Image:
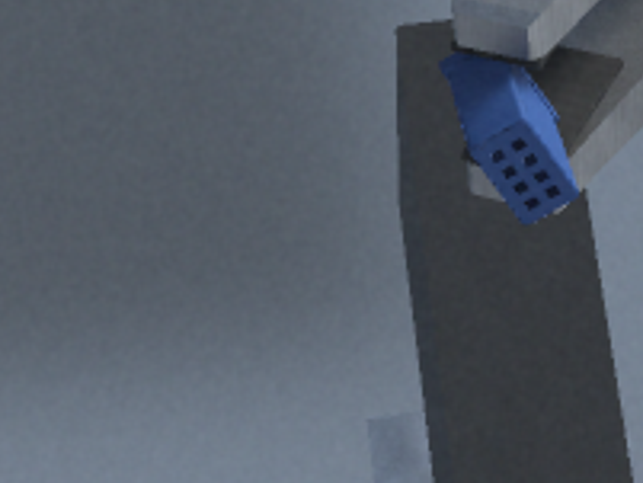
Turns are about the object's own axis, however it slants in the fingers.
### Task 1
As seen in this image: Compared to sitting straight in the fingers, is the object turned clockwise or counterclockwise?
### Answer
counterclockwise
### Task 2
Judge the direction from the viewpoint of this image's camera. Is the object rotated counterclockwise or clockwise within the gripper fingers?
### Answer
counterclockwise
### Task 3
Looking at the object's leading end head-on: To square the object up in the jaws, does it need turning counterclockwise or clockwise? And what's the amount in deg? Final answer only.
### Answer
clockwise, 25°
